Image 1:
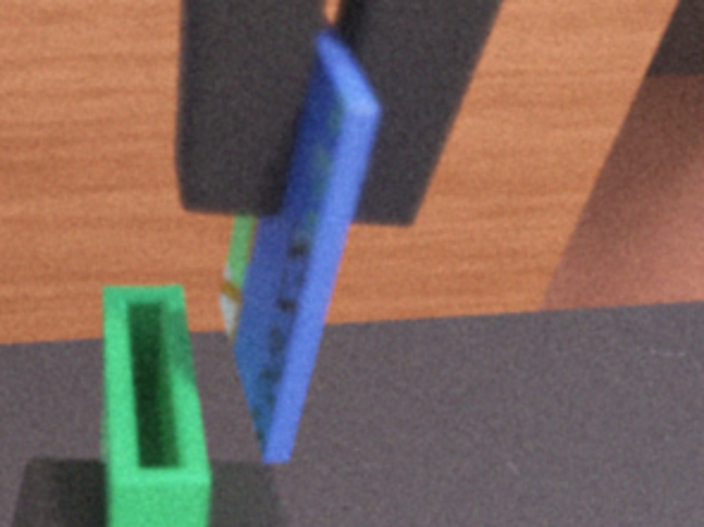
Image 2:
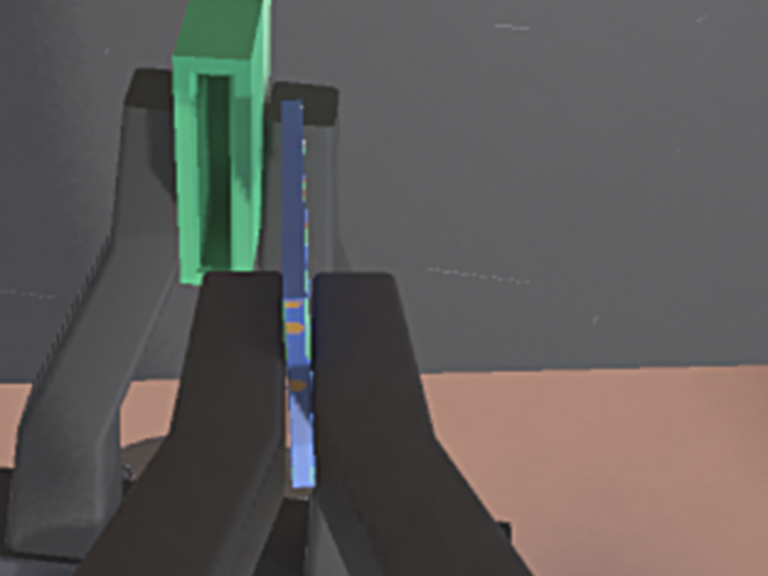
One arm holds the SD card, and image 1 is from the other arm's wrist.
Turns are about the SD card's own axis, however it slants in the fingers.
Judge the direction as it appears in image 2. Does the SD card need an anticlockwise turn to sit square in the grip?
No

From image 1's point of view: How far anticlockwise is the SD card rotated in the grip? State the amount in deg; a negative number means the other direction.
4

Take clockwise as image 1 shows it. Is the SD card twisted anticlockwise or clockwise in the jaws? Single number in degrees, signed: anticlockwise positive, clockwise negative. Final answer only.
4

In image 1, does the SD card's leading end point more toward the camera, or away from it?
Away
